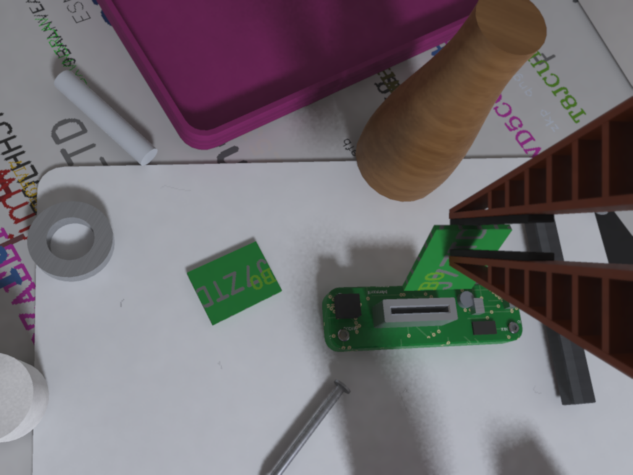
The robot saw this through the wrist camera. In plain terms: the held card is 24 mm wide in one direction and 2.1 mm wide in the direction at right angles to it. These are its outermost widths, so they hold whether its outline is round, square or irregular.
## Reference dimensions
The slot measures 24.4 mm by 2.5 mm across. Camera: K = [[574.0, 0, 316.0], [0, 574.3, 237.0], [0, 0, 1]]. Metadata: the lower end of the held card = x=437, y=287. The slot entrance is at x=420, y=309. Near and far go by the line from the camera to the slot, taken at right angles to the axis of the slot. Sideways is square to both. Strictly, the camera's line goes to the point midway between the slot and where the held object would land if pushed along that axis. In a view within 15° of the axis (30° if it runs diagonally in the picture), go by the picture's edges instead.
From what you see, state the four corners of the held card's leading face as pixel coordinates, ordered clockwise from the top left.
x=402, y=285, x=469, y=283, x=471, y=289, x=403, y=291

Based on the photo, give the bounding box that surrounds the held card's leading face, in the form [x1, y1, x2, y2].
[402, 283, 471, 291]

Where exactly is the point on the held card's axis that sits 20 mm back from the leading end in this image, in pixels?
x=458, y=251

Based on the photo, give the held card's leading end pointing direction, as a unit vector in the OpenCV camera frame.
[-0.17, 0.61, 0.77]

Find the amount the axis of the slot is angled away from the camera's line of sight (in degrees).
26

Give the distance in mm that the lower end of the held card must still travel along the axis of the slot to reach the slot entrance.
38.4 mm

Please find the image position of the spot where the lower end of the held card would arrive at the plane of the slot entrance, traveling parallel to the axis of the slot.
x=396, y=309

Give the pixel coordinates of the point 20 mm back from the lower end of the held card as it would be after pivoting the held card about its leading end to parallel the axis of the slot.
x=464, y=272

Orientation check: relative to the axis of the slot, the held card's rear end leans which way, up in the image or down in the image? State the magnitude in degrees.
18 deg up

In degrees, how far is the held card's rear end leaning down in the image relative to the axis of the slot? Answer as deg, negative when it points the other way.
-18

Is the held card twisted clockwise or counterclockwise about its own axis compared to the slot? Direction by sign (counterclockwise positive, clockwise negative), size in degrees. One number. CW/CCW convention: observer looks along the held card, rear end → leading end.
0

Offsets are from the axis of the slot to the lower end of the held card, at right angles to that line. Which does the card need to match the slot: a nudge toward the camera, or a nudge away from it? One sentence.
It needs a nudge away from the camera.
